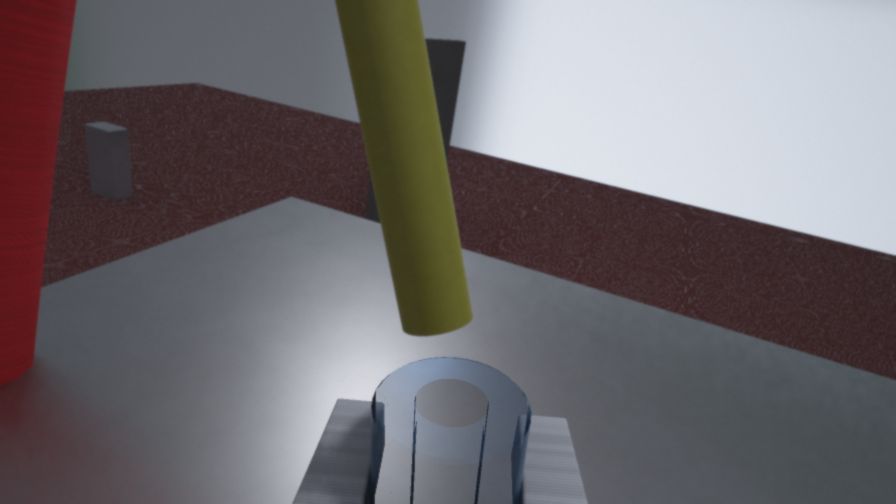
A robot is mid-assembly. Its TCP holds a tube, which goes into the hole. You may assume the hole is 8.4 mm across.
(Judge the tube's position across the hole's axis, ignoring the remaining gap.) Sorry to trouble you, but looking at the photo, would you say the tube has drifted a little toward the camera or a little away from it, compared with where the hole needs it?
toward

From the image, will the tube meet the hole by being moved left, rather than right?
No

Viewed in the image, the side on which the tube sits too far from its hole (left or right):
Left

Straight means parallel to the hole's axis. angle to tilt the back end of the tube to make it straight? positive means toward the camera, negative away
+11°

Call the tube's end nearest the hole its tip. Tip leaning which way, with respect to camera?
Toward the camera.

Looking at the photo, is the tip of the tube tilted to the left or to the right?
To the right.
